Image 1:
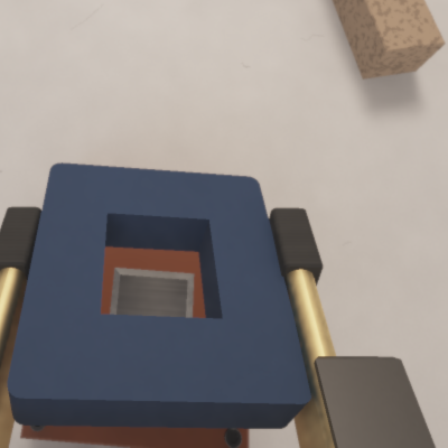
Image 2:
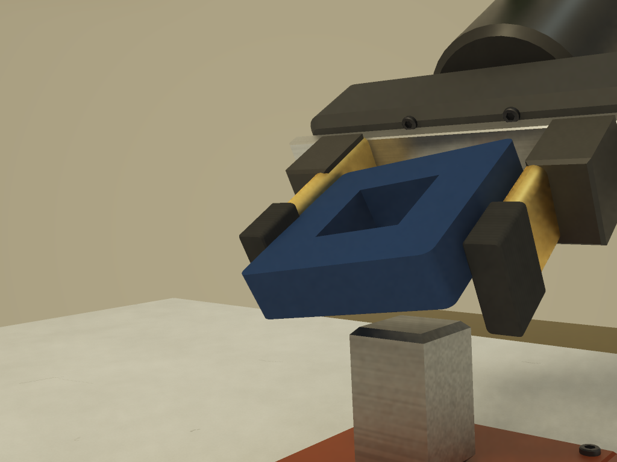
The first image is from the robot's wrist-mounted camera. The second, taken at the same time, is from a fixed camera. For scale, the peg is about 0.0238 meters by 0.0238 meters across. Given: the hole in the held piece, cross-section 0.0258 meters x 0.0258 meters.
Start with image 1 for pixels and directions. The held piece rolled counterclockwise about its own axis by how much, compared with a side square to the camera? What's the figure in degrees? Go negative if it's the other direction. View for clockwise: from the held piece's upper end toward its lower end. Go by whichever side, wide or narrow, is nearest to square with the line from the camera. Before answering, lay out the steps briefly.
Across its lower end, its midline runs from [34, 288] to [264, 299]
Square to the camera, that would run from [42, 263] to [266, 325]
So it's rolled about 14° counterclockwise
Answer: +14

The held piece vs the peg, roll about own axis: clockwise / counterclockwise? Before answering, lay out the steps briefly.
Across its lower end, its midline runs from [34, 288] to [264, 299]
Matched to the peg, that would run from [36, 281] to [265, 306]
So it's rolled about 4° counterclockwise
Answer: counterclockwise

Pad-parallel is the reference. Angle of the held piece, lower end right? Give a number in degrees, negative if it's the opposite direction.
-8

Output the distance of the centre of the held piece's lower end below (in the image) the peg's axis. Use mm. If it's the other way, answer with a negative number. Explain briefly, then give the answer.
Lower end at [152, 294], peg at [151, 313]
Gap along the axis ≈ 20.3 mm
Pushed straight on, it lands at [152, 297]
Its miss has a component of 16.5 px up in the image
Scale that way ≈ 3.77 px/mm
Offset = 16.5 / 3.77 = 4.4 mm
Answer: -4.4

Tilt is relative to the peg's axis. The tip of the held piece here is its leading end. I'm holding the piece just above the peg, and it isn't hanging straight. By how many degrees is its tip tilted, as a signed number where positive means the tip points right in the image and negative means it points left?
-7°

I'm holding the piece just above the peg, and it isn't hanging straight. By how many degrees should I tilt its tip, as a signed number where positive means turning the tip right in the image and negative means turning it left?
7°

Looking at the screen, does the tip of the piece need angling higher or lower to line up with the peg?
Higher

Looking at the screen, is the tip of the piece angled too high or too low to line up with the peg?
Too low
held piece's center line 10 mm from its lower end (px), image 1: [157, 272]
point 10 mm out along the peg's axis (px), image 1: [151, 313]
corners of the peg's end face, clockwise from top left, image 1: [120, 274], [187, 279], [184, 355], [112, 349]
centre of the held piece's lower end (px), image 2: [397, 251]
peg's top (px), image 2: [410, 323]
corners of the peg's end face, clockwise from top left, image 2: [359, 326], [400, 315], [460, 320], [420, 333]
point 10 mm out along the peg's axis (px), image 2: [408, 287]
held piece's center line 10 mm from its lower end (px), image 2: [383, 220]
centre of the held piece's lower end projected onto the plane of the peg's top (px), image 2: [400, 326]

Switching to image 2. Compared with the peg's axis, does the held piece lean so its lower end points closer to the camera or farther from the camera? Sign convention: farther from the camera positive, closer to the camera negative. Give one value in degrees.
+20

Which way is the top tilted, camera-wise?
Toward the camera.
